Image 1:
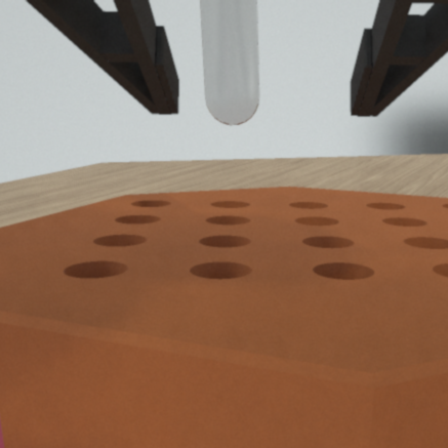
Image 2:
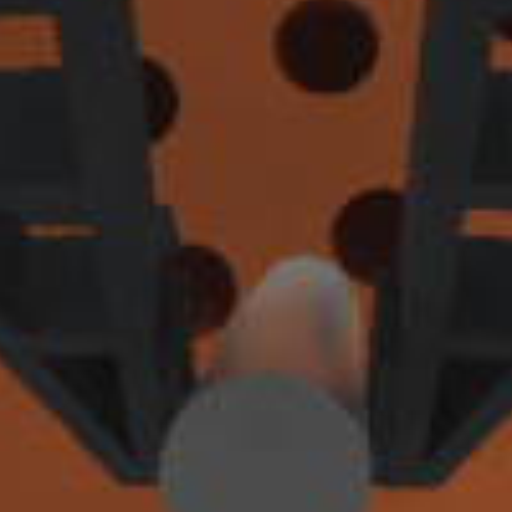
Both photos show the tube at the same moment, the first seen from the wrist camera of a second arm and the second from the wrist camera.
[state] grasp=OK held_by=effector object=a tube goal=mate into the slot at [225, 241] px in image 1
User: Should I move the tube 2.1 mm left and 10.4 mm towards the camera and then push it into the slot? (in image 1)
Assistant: Not yet. That move goes the wrong way. Swing the tube's rear end 2° right, pivoting on its tip. Move the tube 2.1 mm left and 10.4 mm away from the camera. Then push it straight in.
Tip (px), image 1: (233, 125)
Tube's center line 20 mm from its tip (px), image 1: (229, 25)
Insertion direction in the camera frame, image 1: [-0.02, 0.94, 0.34]
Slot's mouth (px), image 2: (382, 237)
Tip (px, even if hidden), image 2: (305, 304)
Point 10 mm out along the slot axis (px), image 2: (384, 245)
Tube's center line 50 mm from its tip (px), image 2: (292, 358)
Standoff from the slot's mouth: 28.7 mm
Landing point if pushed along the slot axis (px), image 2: (309, 276)
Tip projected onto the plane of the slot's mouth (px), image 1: (234, 251)
